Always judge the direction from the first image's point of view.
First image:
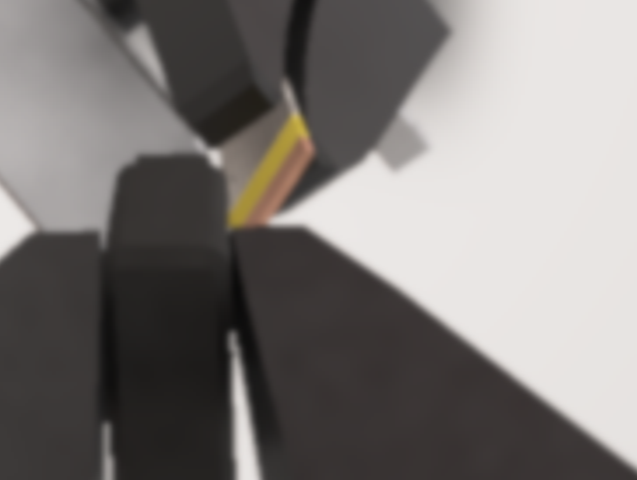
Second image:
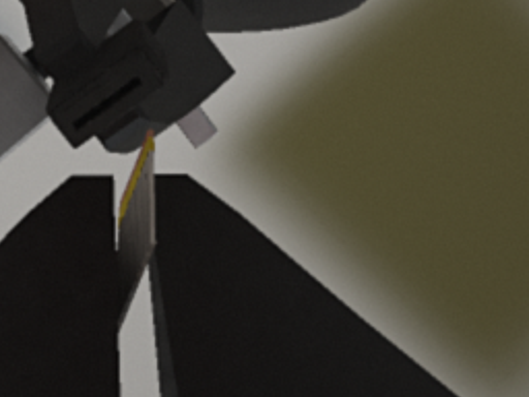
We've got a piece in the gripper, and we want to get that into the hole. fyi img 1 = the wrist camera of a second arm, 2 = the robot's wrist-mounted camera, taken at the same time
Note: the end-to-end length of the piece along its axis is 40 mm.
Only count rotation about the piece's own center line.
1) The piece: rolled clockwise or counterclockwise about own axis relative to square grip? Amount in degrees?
counterclockwise, 22°
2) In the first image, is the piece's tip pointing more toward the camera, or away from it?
toward
